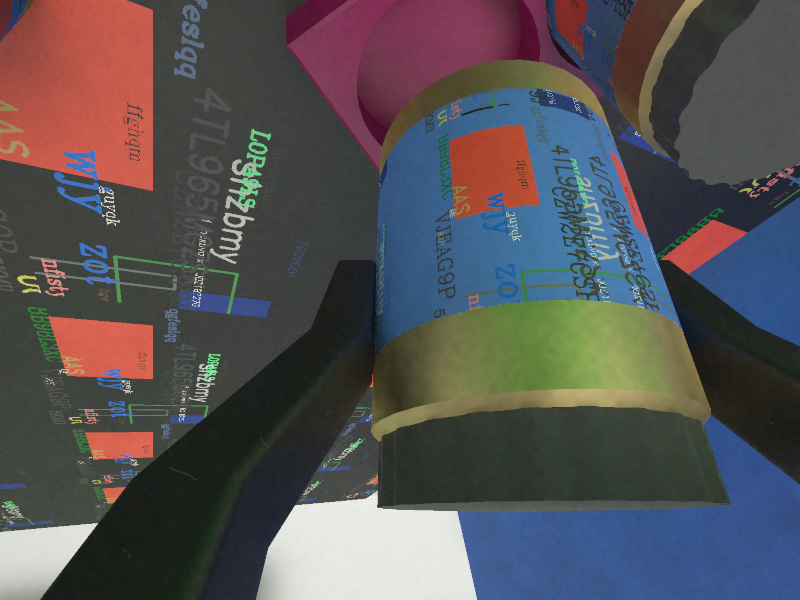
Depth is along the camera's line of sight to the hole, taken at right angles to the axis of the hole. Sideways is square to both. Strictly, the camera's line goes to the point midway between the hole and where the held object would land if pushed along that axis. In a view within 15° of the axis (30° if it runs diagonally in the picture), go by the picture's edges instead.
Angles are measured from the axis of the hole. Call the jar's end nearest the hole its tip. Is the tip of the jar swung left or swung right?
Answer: It's swung right.
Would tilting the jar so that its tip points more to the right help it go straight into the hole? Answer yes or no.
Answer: no
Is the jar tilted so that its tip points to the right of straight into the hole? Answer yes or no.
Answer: yes
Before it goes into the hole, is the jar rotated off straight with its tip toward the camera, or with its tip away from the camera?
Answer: It's rotated with its tip toward the camera.
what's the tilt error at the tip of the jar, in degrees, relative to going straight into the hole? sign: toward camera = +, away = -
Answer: +2°
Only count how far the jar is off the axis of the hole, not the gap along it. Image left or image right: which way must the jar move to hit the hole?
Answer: Image left
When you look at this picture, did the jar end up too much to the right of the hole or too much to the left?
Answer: right
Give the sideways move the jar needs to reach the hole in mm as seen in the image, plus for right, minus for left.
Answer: -0.7 mm
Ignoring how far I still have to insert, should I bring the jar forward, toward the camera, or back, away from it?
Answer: I should bring it back.
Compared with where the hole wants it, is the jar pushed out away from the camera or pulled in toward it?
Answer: Pulled in
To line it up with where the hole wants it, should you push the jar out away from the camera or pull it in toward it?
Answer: Push out
